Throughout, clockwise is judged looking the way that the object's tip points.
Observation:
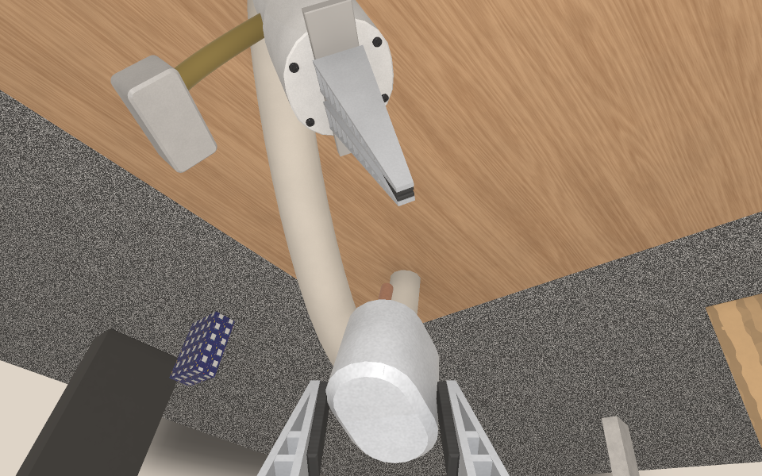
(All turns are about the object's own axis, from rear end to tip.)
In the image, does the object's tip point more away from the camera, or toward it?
away
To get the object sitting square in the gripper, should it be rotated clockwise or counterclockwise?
clockwise
